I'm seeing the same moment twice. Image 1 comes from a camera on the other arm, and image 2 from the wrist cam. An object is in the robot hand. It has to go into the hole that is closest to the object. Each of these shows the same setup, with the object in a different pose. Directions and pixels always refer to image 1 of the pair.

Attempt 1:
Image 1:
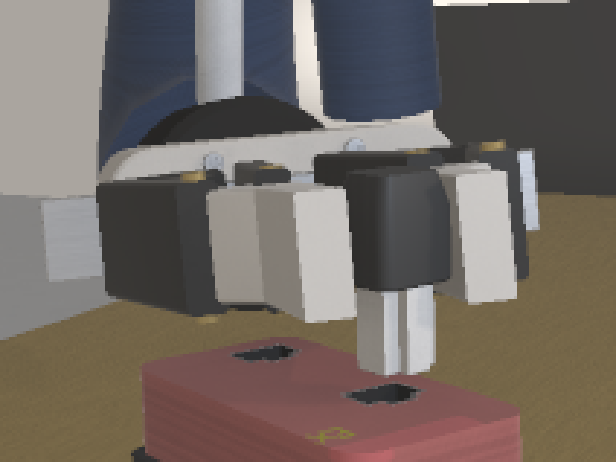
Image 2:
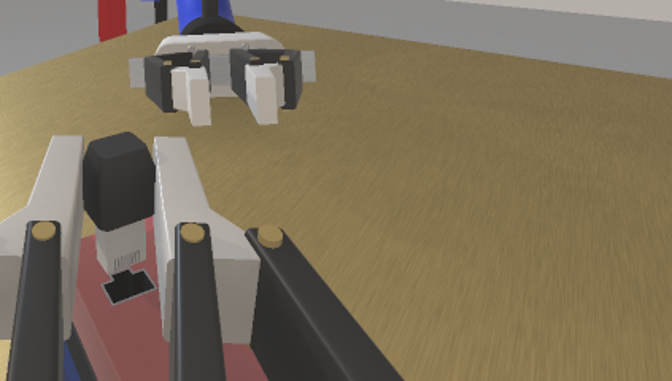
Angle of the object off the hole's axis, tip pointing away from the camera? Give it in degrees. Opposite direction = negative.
0

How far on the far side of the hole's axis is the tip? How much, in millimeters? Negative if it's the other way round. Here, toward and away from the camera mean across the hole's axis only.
-2.7

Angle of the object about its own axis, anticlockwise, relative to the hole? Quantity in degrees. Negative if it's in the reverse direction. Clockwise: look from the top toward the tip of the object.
3

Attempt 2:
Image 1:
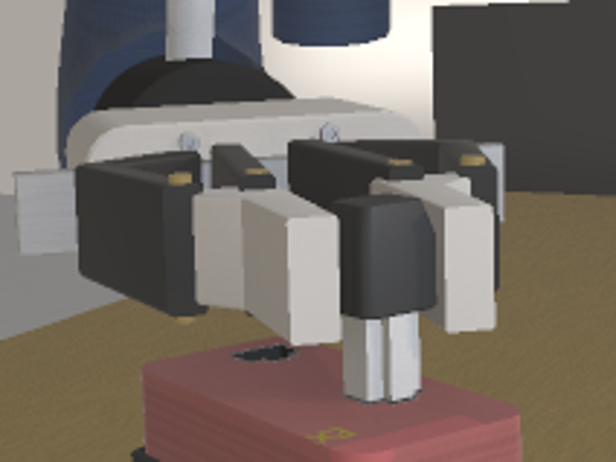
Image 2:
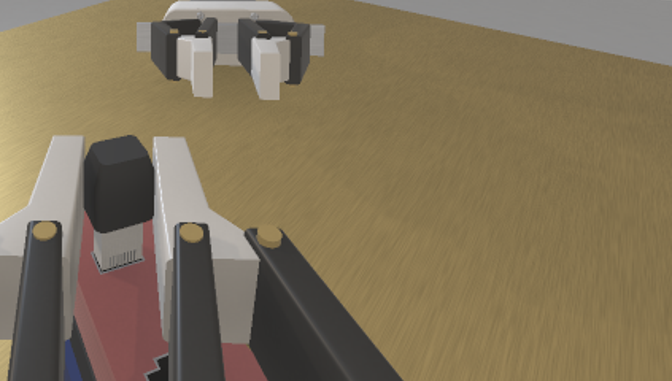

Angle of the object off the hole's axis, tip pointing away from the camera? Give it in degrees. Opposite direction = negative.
0

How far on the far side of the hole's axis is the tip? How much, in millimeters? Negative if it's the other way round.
0.0

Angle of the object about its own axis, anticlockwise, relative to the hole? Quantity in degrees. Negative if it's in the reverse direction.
0

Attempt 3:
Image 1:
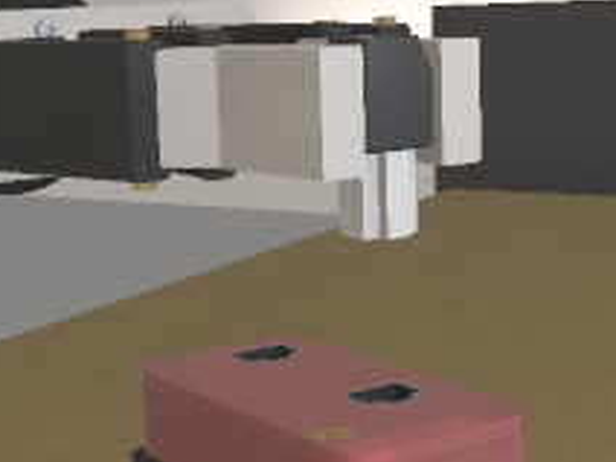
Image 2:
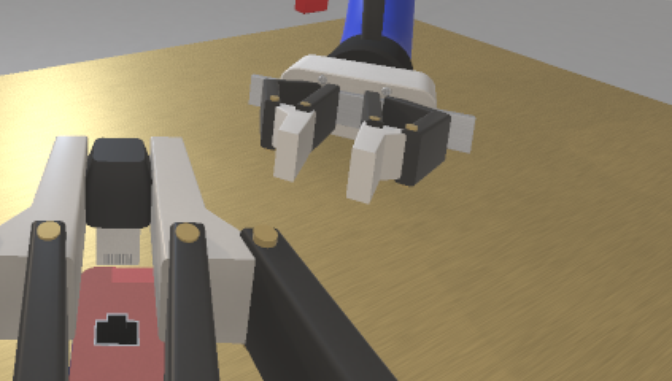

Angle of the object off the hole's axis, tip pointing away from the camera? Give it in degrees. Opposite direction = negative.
0

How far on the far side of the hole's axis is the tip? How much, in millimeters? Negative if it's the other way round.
0.0

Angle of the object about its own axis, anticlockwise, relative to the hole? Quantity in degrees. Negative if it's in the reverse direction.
0
